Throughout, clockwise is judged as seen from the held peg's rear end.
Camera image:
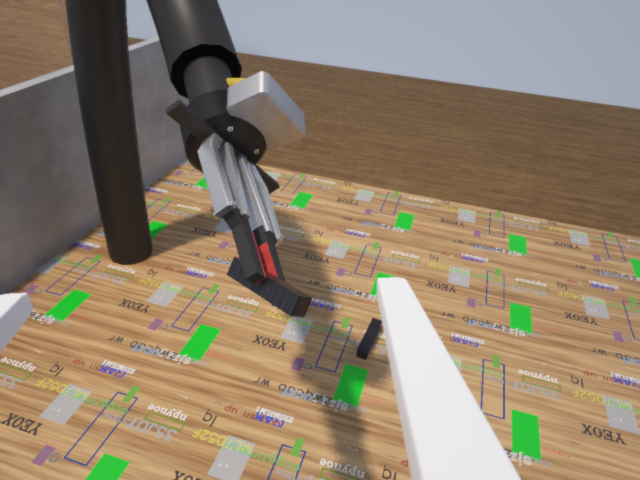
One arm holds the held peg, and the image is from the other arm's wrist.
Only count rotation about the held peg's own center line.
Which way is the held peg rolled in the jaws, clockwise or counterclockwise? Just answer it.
Clockwise
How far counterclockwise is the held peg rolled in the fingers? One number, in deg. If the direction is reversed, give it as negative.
-12
